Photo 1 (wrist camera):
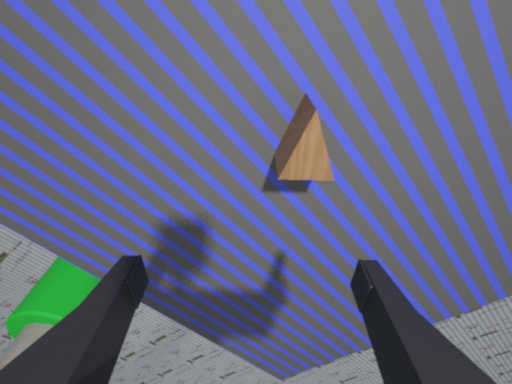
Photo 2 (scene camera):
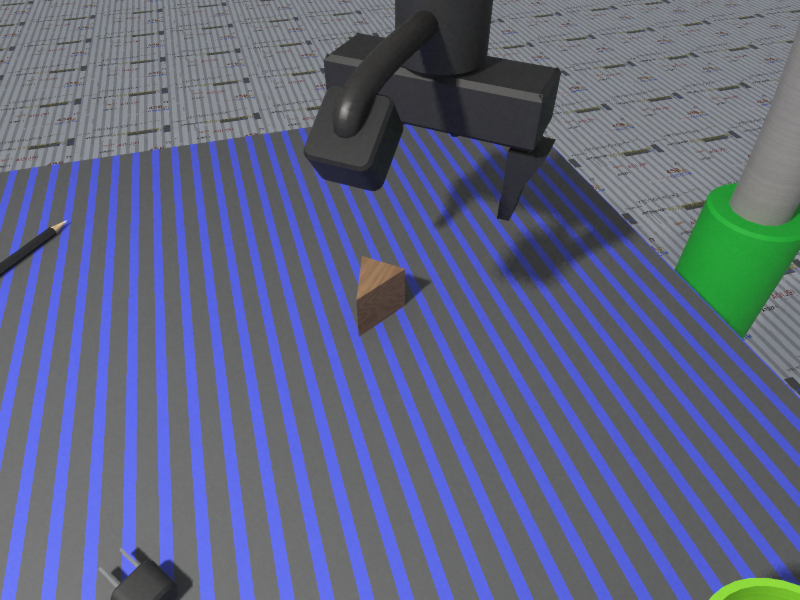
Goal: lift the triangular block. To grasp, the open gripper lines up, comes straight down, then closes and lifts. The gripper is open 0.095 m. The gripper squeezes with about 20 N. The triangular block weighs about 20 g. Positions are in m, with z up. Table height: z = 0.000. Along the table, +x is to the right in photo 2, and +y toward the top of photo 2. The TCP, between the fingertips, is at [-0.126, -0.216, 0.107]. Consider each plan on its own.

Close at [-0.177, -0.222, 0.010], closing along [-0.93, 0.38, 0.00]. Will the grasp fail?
No

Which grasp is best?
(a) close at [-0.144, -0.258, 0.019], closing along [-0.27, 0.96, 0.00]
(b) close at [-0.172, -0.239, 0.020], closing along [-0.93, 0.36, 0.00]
(b)

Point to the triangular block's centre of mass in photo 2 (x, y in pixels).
[375, 293]
